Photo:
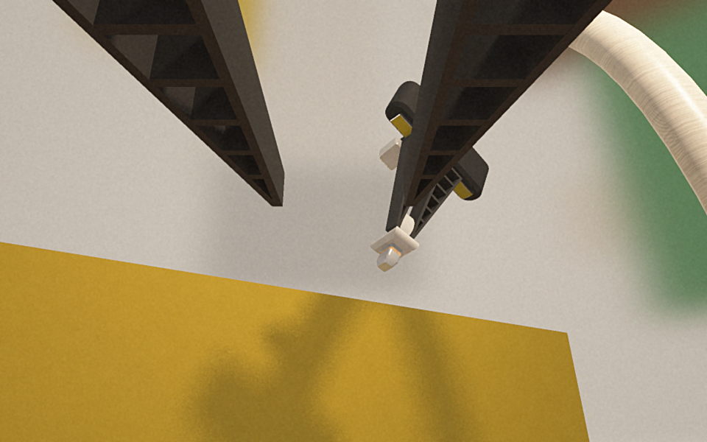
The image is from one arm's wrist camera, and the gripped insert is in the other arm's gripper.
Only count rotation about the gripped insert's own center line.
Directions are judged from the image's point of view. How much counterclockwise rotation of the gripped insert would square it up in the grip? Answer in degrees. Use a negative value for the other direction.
-8
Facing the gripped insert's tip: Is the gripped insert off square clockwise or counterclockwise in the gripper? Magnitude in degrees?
8° counterclockwise
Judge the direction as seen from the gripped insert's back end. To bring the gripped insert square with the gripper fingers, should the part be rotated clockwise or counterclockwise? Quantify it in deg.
8° counterclockwise
